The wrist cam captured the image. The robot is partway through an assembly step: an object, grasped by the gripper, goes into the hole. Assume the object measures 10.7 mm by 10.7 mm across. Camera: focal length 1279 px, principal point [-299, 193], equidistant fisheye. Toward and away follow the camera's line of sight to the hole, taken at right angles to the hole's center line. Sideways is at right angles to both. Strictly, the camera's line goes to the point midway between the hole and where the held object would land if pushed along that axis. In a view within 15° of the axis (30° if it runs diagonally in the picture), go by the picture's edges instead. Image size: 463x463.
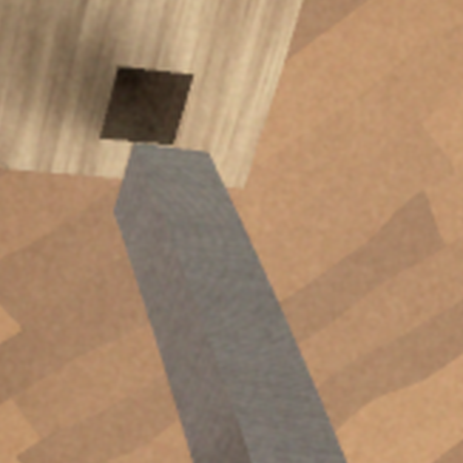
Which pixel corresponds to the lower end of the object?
[160, 181]
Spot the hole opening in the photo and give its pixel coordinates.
[146, 106]
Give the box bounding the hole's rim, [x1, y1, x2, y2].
[99, 65, 194, 145]
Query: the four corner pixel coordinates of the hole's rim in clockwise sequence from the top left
[118, 65], [194, 74], [173, 145], [99, 138]
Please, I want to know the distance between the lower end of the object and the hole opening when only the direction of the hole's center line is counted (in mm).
11
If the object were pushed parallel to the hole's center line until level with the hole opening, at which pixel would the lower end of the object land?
[138, 138]
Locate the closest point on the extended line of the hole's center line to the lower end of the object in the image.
[170, 148]
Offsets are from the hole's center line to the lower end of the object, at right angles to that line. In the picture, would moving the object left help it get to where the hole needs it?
No
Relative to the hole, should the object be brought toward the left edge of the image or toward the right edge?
It should be brought toward the right edge.
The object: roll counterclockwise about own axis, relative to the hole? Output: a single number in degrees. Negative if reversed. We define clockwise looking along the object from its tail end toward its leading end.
0
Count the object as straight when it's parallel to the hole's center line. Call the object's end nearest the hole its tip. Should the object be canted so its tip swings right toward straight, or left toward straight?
Left
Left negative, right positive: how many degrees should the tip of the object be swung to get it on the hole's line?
-3°
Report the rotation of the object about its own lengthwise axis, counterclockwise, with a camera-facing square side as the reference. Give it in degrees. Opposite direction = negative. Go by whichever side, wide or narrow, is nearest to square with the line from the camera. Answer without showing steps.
-35
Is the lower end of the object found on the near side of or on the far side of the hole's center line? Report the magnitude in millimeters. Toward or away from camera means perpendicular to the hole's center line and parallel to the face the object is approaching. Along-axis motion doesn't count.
4 mm to the far side
